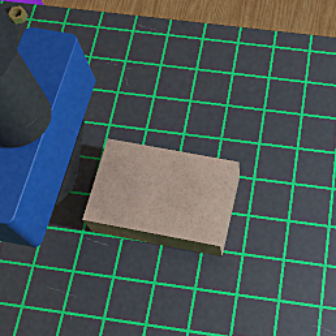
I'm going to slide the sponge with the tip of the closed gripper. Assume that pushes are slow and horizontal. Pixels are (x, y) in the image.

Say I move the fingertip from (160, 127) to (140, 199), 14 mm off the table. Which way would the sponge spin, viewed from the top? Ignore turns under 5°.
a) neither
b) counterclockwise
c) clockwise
b
